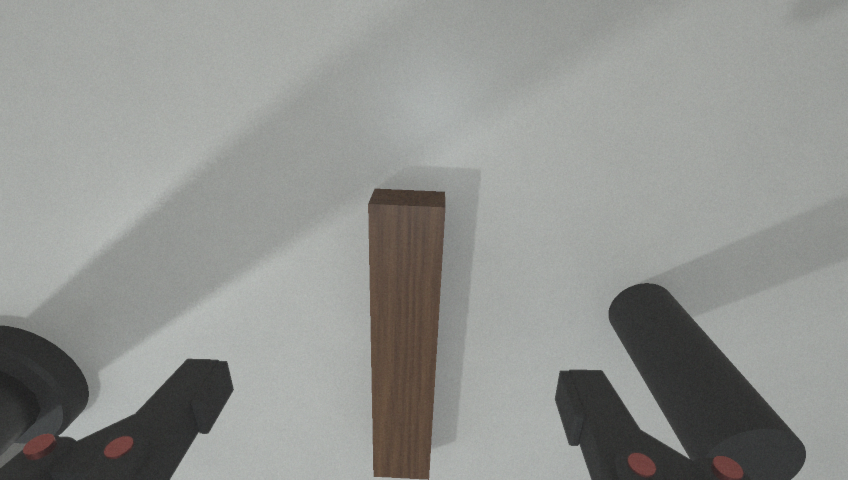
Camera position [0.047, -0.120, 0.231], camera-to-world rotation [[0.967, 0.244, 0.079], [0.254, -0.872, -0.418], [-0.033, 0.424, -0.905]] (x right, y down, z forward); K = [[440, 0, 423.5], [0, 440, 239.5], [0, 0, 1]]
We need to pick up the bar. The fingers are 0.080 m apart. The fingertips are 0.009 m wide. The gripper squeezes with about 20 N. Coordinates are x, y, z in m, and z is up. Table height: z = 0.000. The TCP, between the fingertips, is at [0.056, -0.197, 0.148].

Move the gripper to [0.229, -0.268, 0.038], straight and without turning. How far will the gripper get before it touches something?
About 0.108 m
